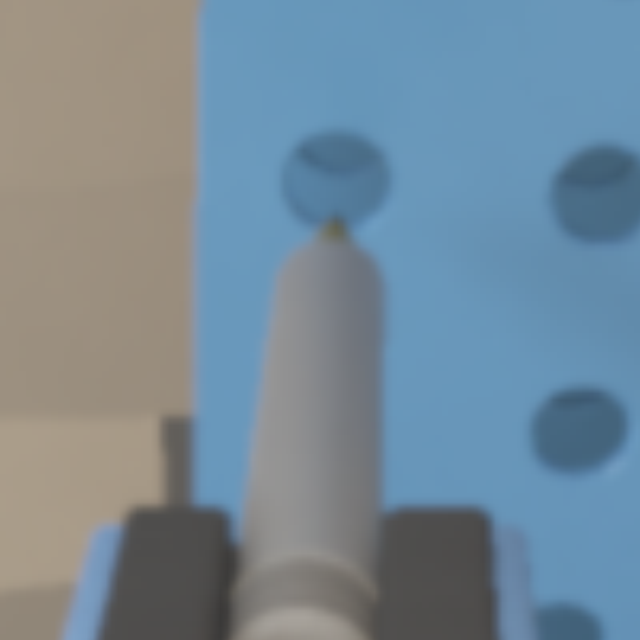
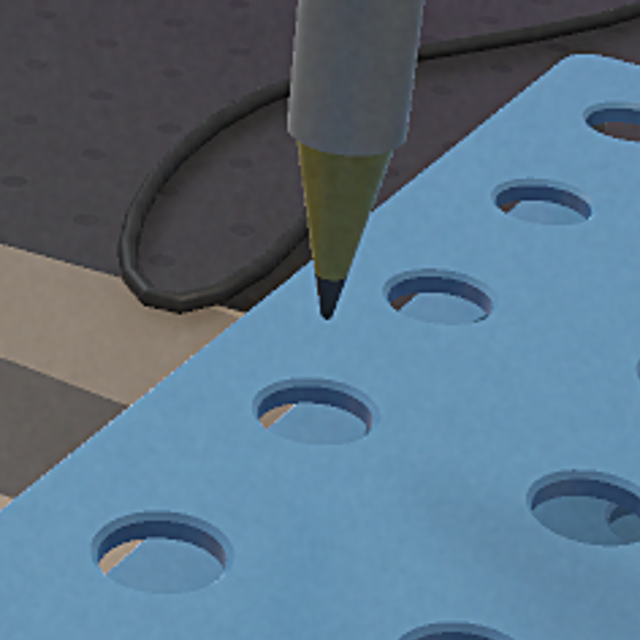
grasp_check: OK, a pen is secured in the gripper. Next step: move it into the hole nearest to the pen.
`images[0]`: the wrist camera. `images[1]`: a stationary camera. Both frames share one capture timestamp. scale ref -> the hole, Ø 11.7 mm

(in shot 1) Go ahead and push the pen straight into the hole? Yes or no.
Yes. It's lined up and straight, so guide it straight in.

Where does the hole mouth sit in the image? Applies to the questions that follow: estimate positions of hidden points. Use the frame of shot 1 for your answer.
(339, 184)

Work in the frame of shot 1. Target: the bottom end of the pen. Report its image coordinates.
(336, 218)

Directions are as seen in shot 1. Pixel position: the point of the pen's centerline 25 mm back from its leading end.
(328, 315)

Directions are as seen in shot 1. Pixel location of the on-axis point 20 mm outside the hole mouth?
(332, 252)

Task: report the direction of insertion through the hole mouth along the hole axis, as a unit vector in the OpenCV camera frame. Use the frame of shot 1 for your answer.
[0.00, -0.47, 0.89]

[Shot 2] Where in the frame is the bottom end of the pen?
(326, 316)

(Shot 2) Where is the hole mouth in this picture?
(316, 410)

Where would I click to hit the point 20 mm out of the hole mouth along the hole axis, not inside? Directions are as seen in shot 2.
(335, 226)

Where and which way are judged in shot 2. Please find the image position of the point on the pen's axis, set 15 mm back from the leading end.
(342, 172)

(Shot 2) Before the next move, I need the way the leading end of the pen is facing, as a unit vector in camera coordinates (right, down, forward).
[-0.07, 0.79, 0.61]

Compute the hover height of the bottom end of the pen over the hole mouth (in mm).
10.5

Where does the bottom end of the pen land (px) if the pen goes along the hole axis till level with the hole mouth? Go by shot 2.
(316, 410)

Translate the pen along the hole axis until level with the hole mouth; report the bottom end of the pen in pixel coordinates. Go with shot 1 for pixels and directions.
(339, 184)
